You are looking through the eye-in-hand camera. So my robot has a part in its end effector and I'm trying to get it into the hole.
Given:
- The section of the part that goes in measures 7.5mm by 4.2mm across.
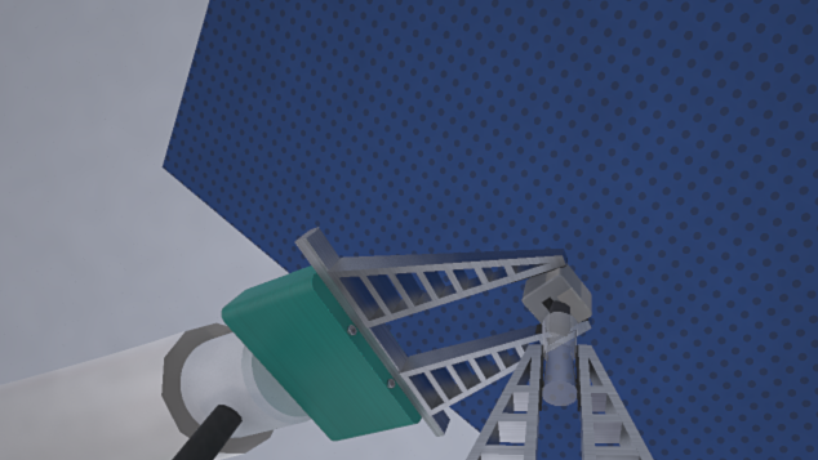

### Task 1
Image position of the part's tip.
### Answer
[559, 304]

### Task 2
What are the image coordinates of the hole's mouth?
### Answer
[551, 306]

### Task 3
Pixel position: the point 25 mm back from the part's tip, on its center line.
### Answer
[559, 340]

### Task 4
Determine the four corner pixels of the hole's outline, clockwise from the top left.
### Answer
[541, 302], [550, 296], [561, 310], [552, 315]

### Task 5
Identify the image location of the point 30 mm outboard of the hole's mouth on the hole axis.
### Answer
[546, 346]

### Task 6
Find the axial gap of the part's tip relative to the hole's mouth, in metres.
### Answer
0.0004

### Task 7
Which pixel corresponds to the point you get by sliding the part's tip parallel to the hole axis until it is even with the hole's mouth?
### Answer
[559, 303]

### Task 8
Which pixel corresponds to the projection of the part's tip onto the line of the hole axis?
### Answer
[551, 306]

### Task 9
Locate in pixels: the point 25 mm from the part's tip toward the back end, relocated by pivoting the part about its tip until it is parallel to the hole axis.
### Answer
[557, 336]

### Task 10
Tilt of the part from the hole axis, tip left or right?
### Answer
left

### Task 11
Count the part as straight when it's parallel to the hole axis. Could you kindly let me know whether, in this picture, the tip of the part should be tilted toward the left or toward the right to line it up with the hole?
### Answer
The tip should be tilted toward the right.

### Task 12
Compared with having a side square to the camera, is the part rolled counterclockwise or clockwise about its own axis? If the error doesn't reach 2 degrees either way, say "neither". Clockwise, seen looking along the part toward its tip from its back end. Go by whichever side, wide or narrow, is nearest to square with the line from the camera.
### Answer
clockwise

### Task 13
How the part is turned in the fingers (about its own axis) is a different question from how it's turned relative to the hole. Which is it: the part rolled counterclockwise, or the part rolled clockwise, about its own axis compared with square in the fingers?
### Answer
clockwise

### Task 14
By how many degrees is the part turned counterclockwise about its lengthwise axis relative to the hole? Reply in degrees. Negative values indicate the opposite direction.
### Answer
32

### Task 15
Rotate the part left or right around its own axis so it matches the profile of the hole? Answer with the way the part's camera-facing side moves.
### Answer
right

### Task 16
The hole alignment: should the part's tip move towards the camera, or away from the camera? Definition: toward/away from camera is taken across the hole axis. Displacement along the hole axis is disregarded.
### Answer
away

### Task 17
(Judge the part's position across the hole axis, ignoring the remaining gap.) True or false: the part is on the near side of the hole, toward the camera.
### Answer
True

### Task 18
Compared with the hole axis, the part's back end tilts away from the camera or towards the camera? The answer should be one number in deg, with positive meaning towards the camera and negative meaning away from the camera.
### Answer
-4

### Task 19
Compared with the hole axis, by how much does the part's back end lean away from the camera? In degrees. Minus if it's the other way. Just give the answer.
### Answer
4
